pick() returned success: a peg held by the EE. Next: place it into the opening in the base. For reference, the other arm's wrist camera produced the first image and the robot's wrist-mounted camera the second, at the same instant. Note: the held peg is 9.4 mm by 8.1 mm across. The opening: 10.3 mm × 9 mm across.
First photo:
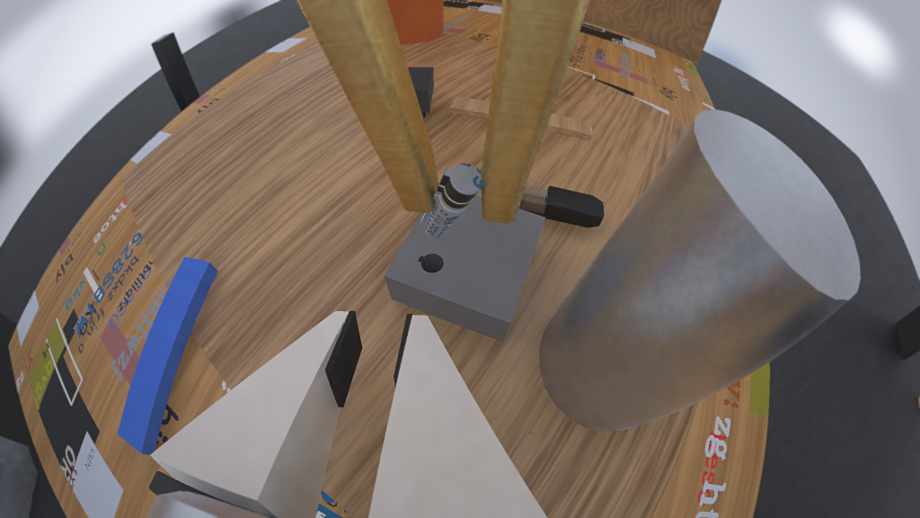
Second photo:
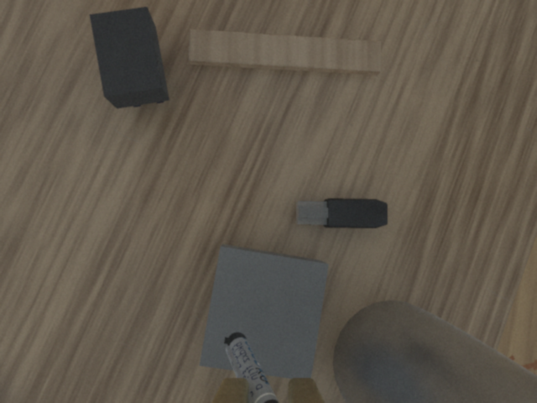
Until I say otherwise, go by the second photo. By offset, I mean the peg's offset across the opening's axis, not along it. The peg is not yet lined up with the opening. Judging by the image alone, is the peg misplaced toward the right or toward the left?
Toward the right

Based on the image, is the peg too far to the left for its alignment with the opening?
No

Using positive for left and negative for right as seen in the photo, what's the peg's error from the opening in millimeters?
-0.6 mm

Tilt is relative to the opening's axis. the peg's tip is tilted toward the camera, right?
yes

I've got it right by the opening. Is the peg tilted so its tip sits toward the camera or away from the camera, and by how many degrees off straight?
Tip toward the camera, 20°

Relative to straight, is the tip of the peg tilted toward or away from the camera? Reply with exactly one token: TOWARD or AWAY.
TOWARD

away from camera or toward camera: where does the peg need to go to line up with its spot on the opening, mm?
away from camera, 4.2 mm

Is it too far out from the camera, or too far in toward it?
Too far in toward the camera, 4.2 mm.

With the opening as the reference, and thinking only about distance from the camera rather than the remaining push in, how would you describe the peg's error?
Closer to the camera than the target

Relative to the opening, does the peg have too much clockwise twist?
No.

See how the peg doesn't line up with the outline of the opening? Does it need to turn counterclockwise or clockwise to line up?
clockwise

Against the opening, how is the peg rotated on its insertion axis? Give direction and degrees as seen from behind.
Anticlockwise 10°

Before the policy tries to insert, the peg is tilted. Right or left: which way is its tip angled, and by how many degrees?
Left, 17 degrees
